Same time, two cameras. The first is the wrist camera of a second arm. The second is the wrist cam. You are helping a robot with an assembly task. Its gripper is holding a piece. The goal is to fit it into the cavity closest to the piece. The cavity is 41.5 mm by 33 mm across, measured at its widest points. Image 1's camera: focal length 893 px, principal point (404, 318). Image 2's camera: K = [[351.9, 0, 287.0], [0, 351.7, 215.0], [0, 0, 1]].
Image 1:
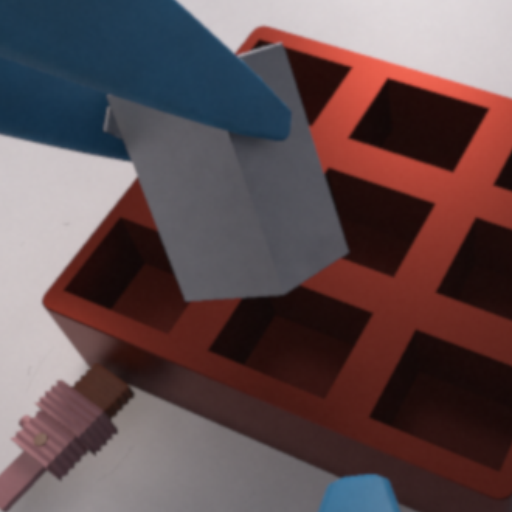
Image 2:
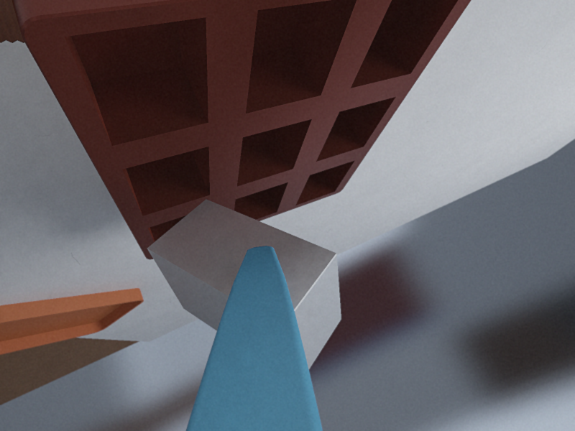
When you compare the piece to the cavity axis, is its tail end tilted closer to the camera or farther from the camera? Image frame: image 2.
closer
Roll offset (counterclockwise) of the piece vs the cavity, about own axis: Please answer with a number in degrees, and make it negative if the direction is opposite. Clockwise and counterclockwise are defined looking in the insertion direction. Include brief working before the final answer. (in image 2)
Across its tip, its midline runs from (166, 280) to (218, 232)
Matched to the cavity, that would run from (166, 281) to (218, 232)
So it's rolled about 1° clockwise
So: -1
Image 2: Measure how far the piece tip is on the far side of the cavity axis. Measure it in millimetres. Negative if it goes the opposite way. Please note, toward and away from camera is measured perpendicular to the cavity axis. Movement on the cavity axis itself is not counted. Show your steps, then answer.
Image 2: tip at (193, 255), cavity at (173, 184)
Image 1: tip at (267, 277), cavity at (291, 331)
Let g be the gap along the axis, d the offset away from image 2's camera, and s the offset to the right in image 2
s ≈ -2.6 mm
In image 2 it looks 29.3 mm out along the axis: 0.87 g + 0.49 d = 29.3
In image 1 it looks 16.3 mm out along the axis: 0.53 g - 0.55 d + 0.65 s = 16.3
Solving: g = 33.8 mm, d = -0.2 mm
So: -0.2
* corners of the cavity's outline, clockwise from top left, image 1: (260, 269), (373, 313), (324, 399), (207, 350)
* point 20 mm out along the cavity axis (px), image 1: (280, 297)
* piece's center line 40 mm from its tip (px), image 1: (218, 138)
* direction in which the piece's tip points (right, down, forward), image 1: [0.27, 0.91, 0.32]
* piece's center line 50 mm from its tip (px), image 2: (295, 310)
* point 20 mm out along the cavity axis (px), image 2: (188, 223)
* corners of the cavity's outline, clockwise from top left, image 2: (122, 169), (208, 146), (209, 195), (142, 216)
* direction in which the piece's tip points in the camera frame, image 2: [-0.81, -0.31, 0.50]
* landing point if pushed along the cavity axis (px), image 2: (167, 186)
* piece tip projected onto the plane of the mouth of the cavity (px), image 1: (287, 338)
